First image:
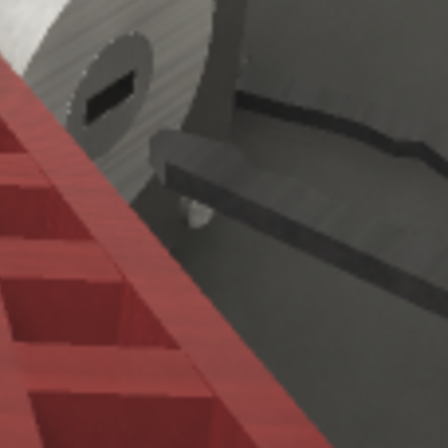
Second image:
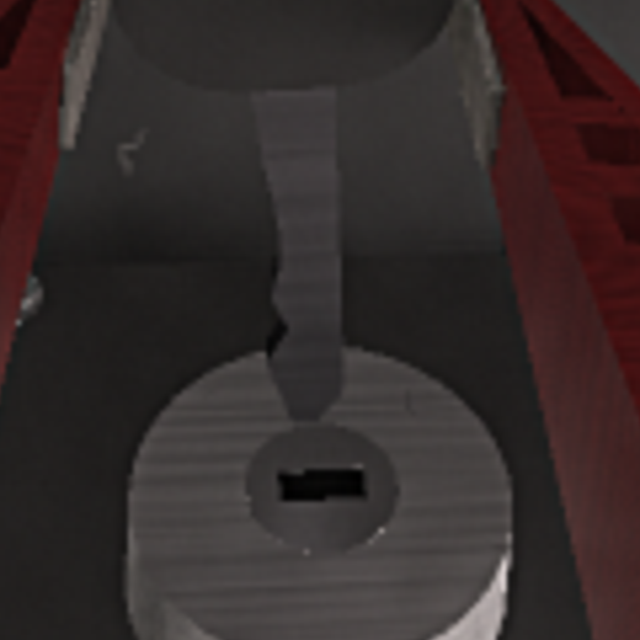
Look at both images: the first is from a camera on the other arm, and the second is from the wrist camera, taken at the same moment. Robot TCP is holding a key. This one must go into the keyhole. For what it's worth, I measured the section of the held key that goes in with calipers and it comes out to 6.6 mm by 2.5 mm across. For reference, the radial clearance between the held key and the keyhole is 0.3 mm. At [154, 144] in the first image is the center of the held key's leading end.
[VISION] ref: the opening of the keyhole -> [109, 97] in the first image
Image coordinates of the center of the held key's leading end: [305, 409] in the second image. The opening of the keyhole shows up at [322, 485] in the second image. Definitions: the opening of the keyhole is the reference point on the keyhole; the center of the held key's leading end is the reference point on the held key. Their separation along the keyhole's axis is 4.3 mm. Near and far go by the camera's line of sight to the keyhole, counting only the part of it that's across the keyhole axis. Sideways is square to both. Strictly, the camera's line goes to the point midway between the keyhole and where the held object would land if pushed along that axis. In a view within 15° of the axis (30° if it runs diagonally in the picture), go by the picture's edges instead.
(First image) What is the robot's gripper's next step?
Swing the key's back end 7 degrees down in the image, pivoting on its leading end. Twist it 3 degrees counterclockwise, as seen from its back end. Move the key 1.5 mm up in the image and 3.2 mm toward the camera. Then push it straight in.
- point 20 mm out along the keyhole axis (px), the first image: [301, 213]
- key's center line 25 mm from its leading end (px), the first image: [422, 266]
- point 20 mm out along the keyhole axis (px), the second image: [337, 271]
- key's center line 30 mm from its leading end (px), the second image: [291, 102]
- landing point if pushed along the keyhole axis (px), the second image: [302, 453]
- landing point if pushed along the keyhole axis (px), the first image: [116, 120]
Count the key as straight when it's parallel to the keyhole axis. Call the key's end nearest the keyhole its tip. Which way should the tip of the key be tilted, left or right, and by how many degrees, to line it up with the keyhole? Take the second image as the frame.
Left, 5 degrees
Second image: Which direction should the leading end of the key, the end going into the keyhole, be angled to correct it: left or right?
left
